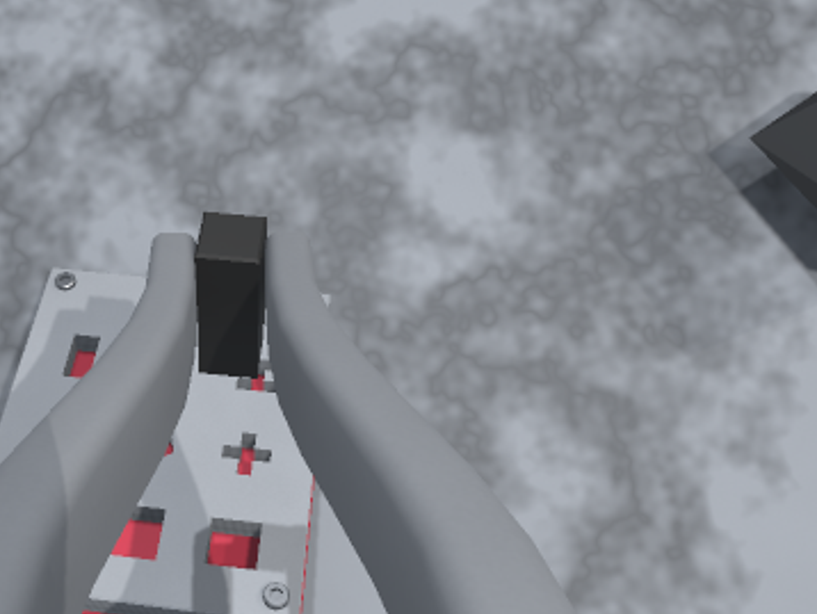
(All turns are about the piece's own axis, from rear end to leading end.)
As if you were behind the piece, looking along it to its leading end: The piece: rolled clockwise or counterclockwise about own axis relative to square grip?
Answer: clockwise
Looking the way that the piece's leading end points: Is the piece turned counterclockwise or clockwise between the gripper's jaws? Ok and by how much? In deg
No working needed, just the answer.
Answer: clockwise, 8 deg
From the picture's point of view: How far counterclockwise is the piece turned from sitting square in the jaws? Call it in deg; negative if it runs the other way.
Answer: -8
